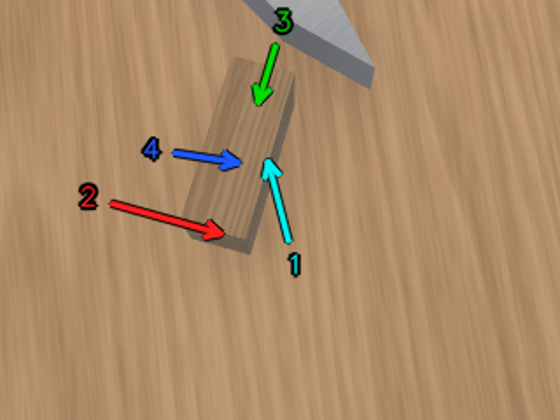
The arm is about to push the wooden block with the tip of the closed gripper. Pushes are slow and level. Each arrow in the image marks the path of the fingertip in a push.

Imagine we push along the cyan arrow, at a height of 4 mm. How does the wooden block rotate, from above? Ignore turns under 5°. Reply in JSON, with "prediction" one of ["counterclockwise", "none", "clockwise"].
{"prediction": "counterclockwise"}
